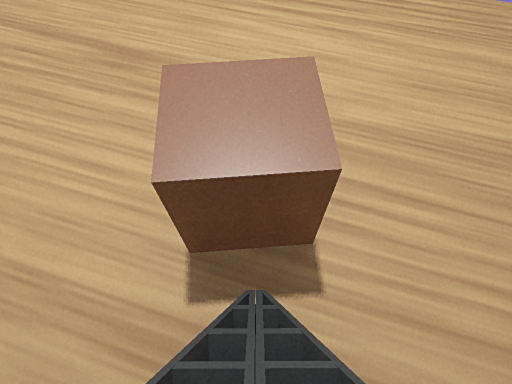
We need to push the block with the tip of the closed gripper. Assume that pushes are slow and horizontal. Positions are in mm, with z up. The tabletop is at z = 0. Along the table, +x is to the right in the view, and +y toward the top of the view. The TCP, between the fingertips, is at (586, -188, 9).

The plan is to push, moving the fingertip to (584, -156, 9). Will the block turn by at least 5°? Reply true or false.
false

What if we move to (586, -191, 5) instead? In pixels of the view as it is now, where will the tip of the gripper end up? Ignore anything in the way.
(256, 318)
